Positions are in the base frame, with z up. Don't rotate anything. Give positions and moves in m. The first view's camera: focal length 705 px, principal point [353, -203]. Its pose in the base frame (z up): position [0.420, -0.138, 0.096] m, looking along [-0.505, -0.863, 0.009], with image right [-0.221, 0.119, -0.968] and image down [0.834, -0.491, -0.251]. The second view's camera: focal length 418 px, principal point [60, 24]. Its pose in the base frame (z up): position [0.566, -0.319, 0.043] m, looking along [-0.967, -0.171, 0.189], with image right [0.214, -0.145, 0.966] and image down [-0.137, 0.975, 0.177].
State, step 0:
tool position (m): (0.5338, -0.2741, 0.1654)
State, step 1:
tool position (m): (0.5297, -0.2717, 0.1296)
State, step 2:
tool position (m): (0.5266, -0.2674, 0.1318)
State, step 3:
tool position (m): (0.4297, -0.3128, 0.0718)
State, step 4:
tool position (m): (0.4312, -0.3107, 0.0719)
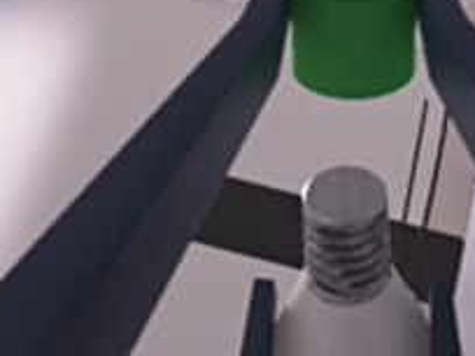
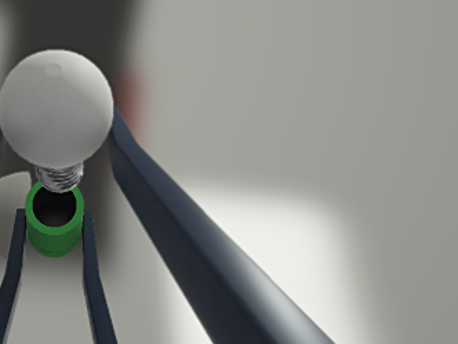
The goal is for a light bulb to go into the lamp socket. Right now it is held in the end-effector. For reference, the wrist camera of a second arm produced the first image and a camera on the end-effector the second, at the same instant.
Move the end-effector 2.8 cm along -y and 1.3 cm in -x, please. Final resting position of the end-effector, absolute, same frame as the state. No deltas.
(0.4182, -0.3387, 0.0719)
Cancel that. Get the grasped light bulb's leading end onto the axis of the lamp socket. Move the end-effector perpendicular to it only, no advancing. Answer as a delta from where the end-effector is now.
(-0.0002, 0.0004, -0.0017)
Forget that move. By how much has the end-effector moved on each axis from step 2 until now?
(-0.0954, -0.0433, -0.0599)
